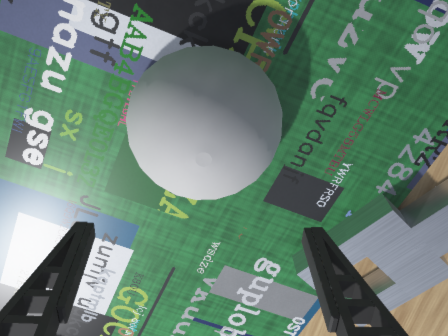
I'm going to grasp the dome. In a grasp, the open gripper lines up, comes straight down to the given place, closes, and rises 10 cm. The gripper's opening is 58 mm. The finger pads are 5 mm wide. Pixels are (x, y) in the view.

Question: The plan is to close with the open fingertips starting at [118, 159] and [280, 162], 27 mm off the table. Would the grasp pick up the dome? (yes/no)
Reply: no
